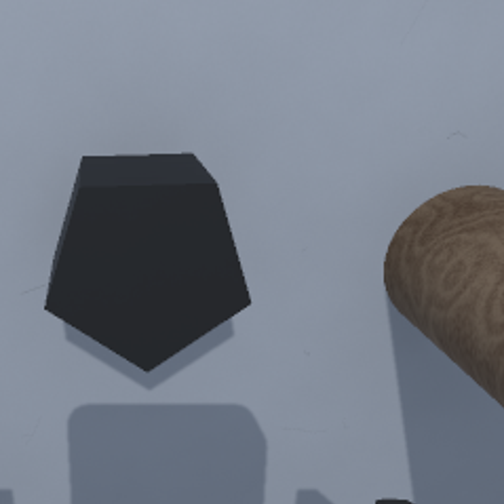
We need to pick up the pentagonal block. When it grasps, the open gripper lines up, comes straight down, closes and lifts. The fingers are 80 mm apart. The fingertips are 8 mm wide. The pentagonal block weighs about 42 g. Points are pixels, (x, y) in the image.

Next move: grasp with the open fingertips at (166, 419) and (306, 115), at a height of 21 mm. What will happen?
A finger catches its edge, and pushes it aside.
